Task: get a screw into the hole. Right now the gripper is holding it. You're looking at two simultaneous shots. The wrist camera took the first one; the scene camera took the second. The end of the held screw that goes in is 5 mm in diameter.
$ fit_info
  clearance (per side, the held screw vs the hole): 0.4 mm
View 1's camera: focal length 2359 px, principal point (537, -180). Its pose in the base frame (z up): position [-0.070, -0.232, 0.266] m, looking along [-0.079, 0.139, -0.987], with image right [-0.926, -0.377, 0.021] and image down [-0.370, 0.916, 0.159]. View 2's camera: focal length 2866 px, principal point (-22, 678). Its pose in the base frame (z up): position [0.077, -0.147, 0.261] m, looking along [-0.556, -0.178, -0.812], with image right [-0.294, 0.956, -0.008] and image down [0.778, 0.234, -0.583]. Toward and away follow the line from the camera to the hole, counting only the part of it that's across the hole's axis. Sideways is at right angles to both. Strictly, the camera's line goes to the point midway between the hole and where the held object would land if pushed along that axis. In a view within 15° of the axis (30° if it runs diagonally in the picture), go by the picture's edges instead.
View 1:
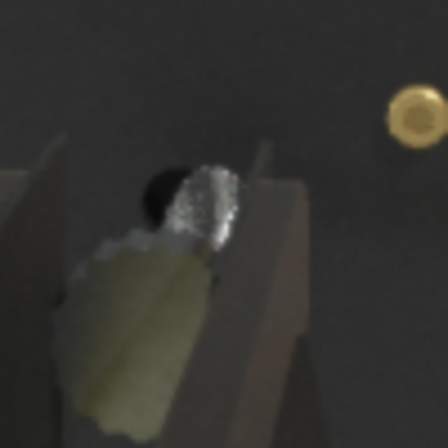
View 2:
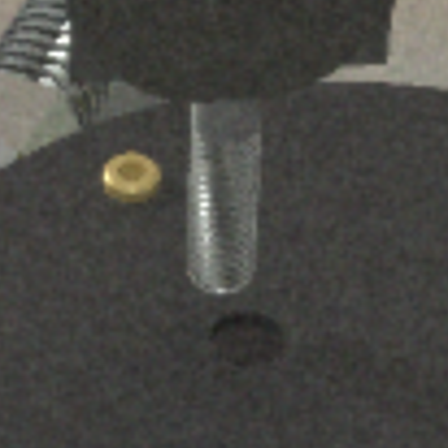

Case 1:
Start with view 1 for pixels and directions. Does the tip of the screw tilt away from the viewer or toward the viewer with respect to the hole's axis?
away
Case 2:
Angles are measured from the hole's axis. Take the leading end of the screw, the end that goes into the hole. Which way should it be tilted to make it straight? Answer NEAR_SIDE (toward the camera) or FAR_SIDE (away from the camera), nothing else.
NEAR_SIDE
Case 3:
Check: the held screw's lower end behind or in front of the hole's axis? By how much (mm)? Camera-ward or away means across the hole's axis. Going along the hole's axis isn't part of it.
2.8 mm in front
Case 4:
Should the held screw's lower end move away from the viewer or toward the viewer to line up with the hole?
away
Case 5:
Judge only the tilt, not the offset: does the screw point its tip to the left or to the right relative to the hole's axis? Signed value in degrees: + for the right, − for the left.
1.1
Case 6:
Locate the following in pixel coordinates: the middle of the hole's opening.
(180, 205)
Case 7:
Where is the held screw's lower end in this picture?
(212, 199)
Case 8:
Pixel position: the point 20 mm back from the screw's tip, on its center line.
(174, 288)
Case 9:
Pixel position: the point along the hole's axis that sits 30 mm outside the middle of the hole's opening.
(117, 363)
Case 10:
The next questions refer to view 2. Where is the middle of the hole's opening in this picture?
(247, 338)
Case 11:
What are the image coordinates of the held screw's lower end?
(221, 272)
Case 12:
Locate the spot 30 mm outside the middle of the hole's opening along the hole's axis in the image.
(278, 37)
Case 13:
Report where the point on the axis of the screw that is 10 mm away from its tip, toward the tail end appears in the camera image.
(224, 177)
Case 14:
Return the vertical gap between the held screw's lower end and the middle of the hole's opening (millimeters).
4.4
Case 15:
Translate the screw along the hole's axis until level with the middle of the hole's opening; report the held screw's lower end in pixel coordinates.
(217, 312)
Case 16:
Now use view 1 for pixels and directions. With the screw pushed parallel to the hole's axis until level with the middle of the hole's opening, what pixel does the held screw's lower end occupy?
(219, 180)
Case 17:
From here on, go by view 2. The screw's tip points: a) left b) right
b
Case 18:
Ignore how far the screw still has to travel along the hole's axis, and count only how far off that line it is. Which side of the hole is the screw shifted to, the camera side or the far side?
The far side, 2.5 mm.
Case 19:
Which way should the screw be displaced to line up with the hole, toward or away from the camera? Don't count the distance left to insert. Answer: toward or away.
toward
